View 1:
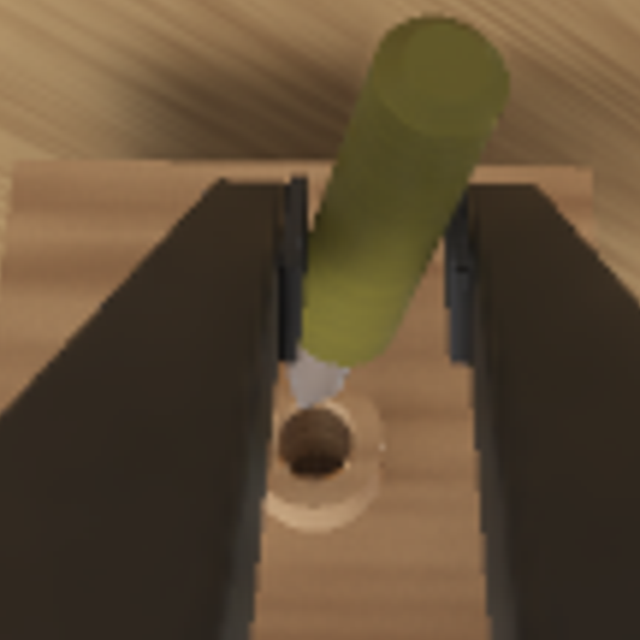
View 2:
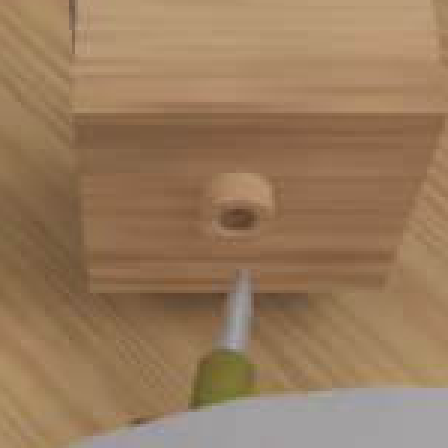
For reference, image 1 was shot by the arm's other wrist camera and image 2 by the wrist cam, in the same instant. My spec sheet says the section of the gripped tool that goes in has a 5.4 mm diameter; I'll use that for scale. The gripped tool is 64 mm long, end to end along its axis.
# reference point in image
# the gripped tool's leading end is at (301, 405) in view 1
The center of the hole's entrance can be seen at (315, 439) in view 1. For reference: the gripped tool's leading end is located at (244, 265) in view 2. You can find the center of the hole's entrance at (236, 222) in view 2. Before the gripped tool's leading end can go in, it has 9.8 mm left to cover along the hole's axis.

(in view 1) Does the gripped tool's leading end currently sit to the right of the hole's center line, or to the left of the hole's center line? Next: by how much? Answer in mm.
left, 1 mm
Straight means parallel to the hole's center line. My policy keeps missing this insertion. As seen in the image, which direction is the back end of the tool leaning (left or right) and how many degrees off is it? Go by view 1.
Right, 11 degrees
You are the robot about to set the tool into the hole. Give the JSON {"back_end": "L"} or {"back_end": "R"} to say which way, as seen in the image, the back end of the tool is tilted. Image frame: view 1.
{"back_end": "R"}
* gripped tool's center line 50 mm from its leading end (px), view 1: (407, 155)
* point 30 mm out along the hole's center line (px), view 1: (309, 314)
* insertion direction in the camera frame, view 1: [0.00, 0.62, 0.79]
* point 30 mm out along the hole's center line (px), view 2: (242, 363)
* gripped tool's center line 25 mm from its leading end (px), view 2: (223, 385)
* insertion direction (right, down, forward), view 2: [0.00, -0.91, 0.41]
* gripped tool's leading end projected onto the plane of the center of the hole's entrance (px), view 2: (242, 221)
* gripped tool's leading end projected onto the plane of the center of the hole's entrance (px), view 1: (304, 443)
